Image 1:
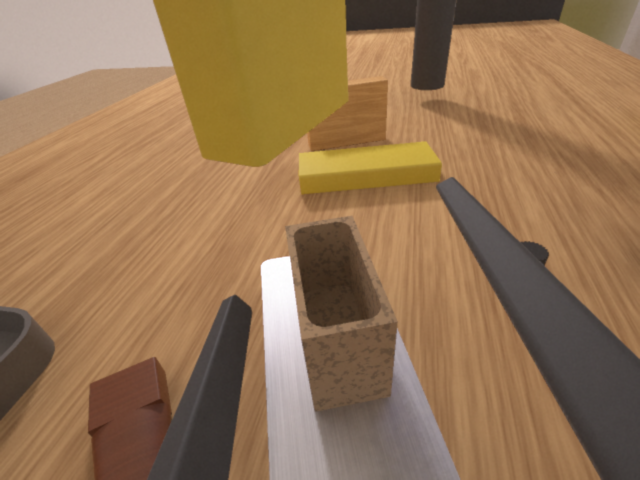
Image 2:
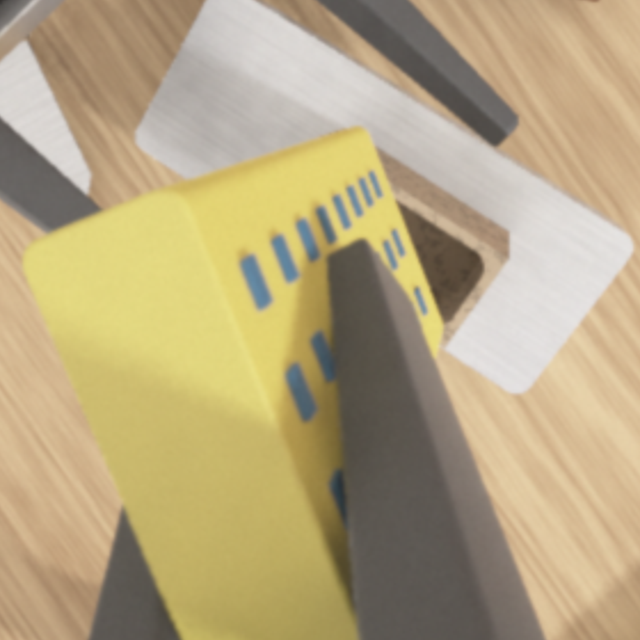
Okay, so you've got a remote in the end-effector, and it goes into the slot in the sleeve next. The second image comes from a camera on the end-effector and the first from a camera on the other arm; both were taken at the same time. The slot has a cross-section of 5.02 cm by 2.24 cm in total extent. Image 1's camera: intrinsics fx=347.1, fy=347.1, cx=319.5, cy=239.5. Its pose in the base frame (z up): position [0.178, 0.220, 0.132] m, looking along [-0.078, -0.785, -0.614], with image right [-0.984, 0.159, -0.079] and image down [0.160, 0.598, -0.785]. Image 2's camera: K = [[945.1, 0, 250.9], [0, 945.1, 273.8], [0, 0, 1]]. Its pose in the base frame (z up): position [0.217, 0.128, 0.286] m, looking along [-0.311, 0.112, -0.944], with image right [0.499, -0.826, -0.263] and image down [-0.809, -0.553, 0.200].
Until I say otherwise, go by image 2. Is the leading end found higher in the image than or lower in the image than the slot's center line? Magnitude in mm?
higher, 8.7 mm
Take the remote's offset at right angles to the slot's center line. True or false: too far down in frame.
False
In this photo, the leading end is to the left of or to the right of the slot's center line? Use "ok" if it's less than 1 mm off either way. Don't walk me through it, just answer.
right
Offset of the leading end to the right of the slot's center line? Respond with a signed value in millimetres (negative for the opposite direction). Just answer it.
+3.2
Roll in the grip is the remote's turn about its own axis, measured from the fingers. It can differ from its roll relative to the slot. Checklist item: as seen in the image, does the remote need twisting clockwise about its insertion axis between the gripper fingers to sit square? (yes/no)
No
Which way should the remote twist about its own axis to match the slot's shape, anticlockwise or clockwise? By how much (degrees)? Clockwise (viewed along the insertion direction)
anticlockwise, 36 degrees
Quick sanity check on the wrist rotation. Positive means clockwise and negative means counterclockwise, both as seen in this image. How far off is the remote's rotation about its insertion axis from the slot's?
36°
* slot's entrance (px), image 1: (331, 265)
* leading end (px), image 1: (284, 125)
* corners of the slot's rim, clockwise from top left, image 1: (292, 228), (347, 220), (385, 316), (309, 329)
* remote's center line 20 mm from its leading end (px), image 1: (271, 32)
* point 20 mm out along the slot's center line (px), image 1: (327, 217)
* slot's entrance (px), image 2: (382, 243)
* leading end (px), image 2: (365, 243)
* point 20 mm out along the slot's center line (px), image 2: (370, 257)
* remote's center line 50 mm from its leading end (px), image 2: (318, 300)
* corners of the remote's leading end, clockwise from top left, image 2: (285, 153), (364, 121), (446, 334), (367, 360)
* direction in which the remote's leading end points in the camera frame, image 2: [0.26, -0.20, 0.95]
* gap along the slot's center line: 50.7 mm
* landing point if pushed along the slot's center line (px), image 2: (396, 209)
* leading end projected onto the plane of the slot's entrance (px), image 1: (306, 273)
